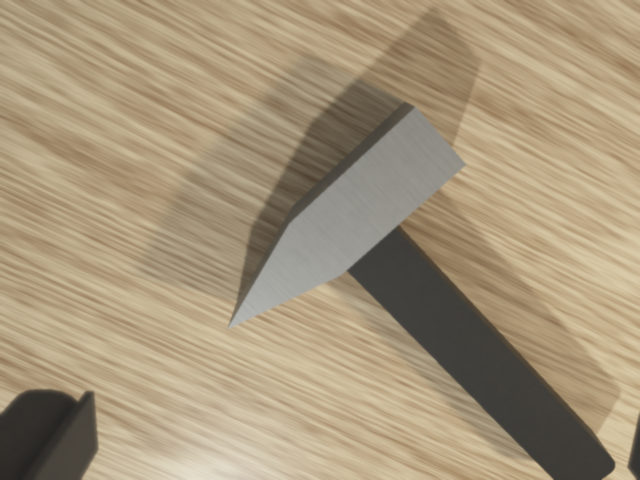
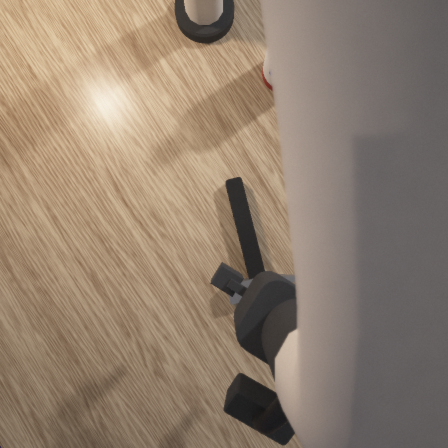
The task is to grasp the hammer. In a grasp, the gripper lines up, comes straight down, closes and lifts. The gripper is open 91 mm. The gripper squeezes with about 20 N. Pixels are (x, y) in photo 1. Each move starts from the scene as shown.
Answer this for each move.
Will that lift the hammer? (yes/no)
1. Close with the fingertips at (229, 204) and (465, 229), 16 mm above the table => yes
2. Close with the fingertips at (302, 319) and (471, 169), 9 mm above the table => yes
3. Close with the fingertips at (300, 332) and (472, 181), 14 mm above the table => yes
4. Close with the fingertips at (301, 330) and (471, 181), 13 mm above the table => yes
